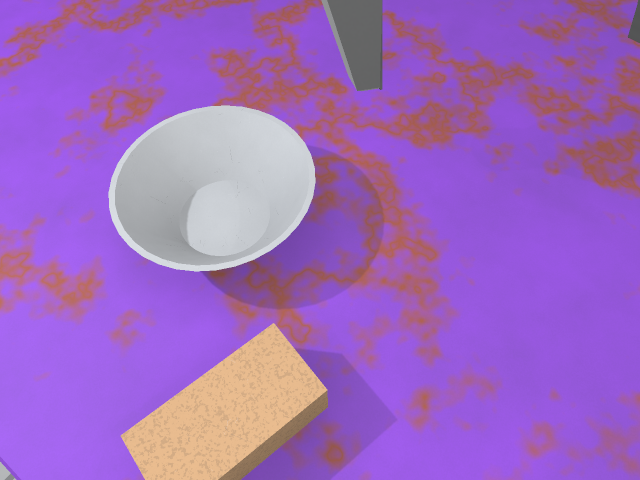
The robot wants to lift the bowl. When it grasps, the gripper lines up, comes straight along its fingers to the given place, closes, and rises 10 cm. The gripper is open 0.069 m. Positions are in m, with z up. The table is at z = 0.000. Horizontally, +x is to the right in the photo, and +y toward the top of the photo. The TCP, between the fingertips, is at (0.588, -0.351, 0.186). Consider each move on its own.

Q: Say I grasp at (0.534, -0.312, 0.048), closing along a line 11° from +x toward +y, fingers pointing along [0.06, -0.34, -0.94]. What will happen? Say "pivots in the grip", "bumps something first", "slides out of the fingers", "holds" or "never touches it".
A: never touches it

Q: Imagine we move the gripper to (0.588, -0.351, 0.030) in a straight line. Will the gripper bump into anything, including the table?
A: No.

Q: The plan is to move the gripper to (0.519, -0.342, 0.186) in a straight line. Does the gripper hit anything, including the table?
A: No.
